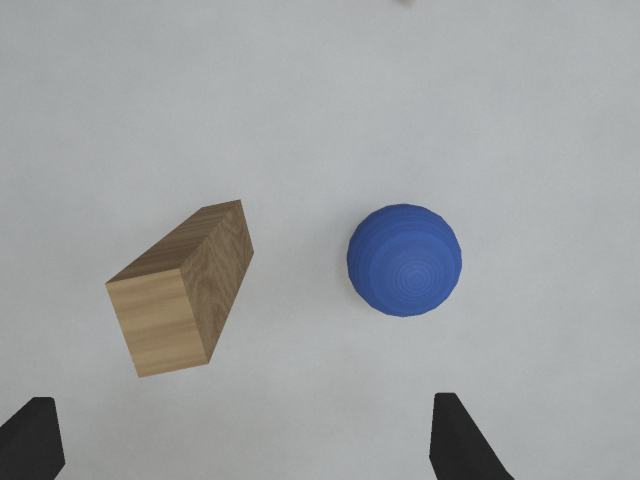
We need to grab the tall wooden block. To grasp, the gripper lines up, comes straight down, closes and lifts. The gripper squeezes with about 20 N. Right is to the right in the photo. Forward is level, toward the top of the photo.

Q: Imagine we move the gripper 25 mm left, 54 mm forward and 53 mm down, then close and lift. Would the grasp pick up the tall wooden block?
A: No
